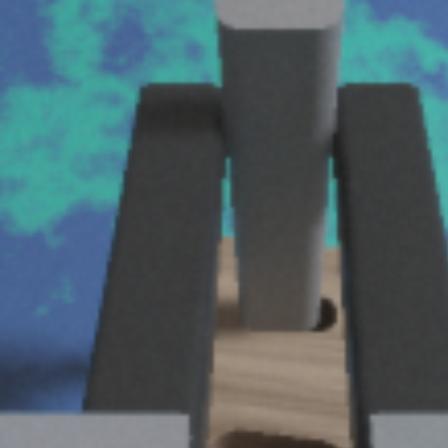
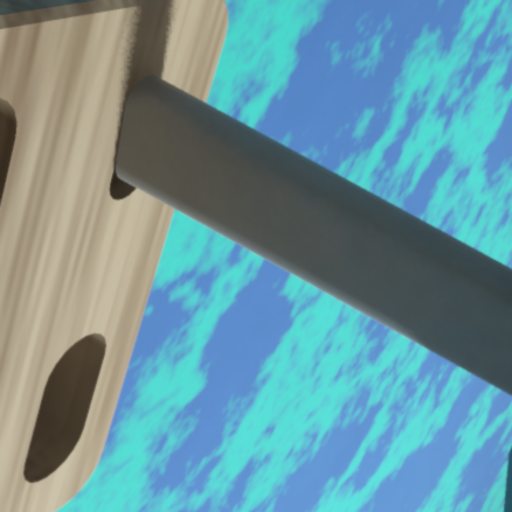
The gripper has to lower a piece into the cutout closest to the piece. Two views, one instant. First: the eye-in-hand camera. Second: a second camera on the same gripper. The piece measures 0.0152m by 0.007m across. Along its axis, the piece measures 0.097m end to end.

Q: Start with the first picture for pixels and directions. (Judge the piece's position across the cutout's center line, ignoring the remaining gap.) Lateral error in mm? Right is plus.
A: -3 mm

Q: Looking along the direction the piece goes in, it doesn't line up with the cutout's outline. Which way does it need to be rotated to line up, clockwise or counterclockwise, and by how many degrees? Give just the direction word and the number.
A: clockwise 7

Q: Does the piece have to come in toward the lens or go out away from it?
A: out

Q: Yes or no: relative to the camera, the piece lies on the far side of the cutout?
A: No

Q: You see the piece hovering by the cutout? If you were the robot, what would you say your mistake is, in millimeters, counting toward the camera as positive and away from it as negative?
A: +1 mm
